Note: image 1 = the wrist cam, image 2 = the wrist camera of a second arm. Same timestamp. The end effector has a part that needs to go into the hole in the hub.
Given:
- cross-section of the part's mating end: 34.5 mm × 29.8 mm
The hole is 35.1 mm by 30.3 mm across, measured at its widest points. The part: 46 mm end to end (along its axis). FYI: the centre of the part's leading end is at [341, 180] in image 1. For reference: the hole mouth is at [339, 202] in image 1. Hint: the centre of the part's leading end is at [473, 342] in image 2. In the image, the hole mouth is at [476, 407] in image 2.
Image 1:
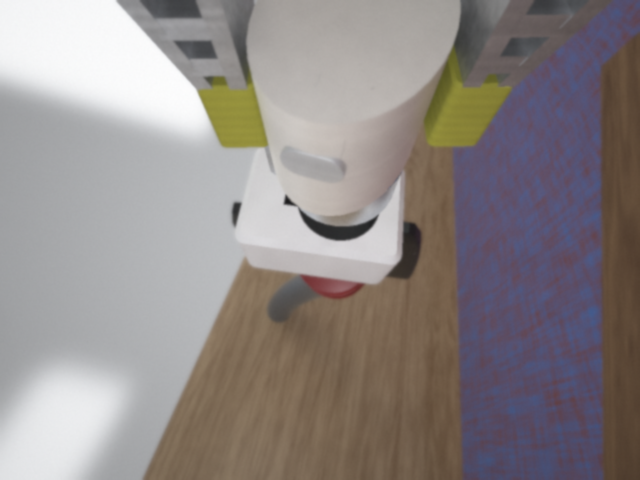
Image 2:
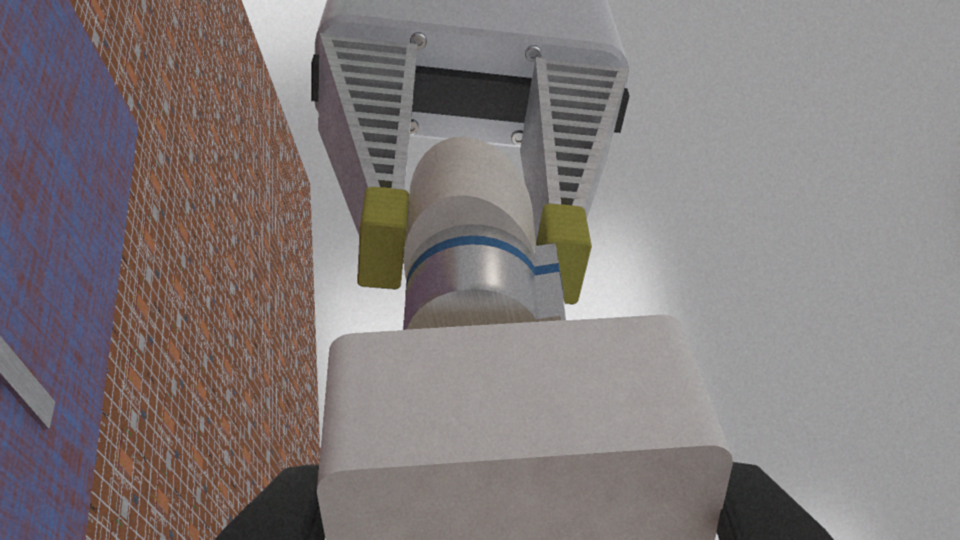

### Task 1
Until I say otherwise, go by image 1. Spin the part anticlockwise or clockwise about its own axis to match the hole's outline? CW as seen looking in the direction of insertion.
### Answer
anticlockwise

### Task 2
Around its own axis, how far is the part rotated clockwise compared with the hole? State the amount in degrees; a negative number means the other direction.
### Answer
+10

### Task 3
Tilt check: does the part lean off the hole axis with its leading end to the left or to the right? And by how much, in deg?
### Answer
right, 3 degrees

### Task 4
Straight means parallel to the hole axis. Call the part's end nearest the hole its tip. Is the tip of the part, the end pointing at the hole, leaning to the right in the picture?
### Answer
Yes

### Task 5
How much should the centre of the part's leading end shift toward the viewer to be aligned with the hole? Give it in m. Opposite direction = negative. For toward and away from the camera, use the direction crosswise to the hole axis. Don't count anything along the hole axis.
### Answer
-0.0071
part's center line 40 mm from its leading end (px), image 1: [353, 48]
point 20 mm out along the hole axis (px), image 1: [345, 171]
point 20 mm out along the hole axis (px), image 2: [468, 334]
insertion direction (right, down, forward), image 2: [0.08, 0.60, -0.80]
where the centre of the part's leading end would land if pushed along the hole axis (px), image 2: [483, 433]
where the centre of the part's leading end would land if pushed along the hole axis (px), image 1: [333, 219]

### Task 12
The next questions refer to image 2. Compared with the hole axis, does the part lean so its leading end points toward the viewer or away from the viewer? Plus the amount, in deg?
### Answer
0 degrees
